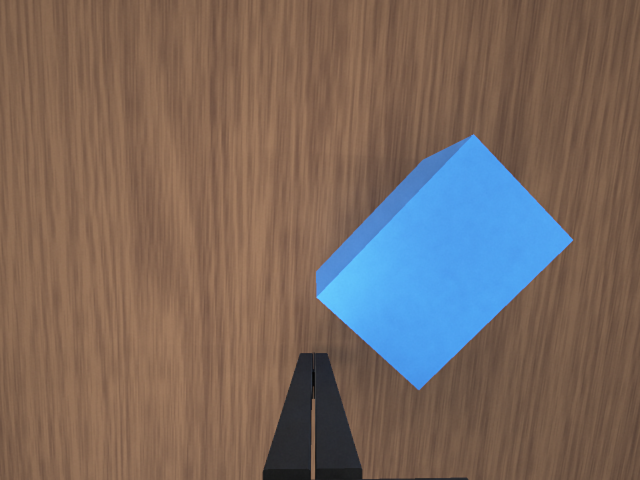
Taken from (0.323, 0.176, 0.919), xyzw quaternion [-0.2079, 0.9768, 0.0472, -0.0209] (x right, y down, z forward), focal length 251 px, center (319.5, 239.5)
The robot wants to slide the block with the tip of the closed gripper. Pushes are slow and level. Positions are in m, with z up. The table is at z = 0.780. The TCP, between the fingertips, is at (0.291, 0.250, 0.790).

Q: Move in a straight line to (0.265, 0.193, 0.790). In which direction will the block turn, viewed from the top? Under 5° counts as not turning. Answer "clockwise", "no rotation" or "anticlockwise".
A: anticlockwise
